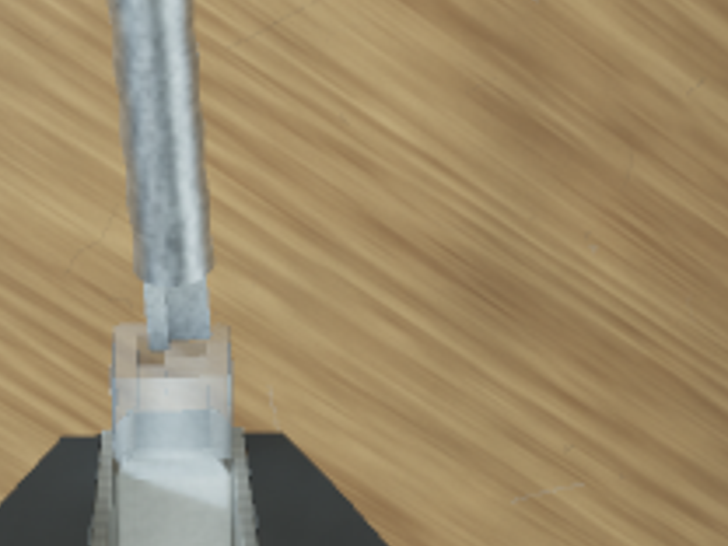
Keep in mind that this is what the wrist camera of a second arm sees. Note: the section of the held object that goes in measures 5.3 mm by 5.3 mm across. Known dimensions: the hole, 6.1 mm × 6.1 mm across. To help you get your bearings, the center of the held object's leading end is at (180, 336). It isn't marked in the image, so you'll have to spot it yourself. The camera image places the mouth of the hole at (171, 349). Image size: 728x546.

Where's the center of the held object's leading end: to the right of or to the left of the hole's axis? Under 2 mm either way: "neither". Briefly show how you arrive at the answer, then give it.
Tip at (180, 336), hole at (171, 349)
Gap along the axis ≈ 0.6 mm
Pushed straight in, it lands at (180, 342)
Its miss has a component of 9.0 px right
Scale that way ≈ 11.54 px/mm
Offset = 9.0 / 11.54 = 0.8 mm
Final answer: neither

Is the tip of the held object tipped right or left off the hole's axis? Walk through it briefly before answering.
Tip at (180, 336)
20 mm back along its center line: (161, 116)
If it were straight, that would be at (178, 115)
The difference has a component of 17.0 px left
At about 12.24 px/mm, that's 17.0 / 12.24 = 1.4 mm
Its rear end leans asin(1.4 / 20) = 4° that way, so its tip points right
Final answer: right

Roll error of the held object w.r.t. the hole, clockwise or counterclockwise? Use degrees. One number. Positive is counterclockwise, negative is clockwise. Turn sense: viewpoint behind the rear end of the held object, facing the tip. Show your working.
Across its tip, its midline runs from (149, 338) to (211, 333)
Matched to the hole, that would run from (149, 338) to (211, 333)
So it's rolled about 0°
Final answer: 0
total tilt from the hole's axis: 4°
